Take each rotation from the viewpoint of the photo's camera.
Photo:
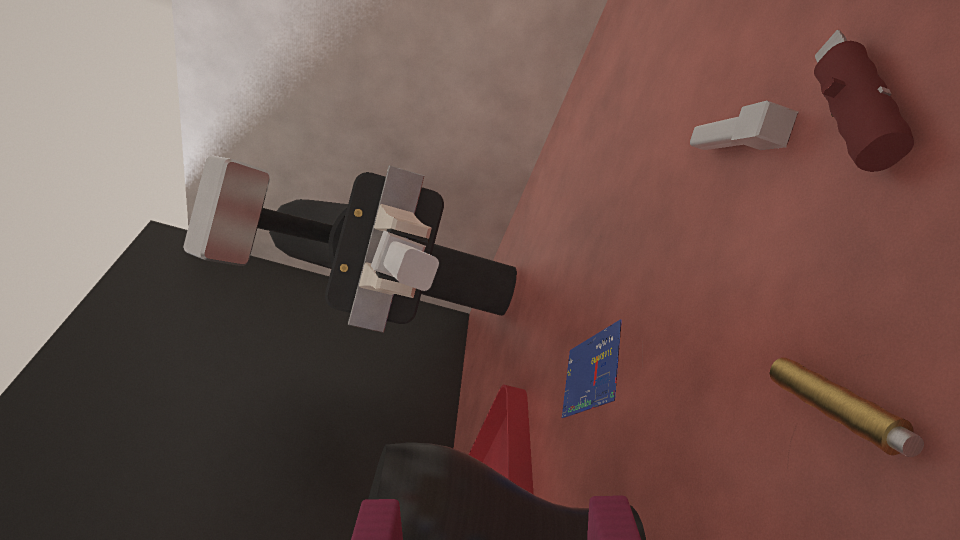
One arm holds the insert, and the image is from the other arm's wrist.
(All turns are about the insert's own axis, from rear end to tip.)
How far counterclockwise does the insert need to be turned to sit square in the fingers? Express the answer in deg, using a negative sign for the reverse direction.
5

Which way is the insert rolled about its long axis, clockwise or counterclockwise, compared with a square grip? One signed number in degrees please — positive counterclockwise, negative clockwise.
-5
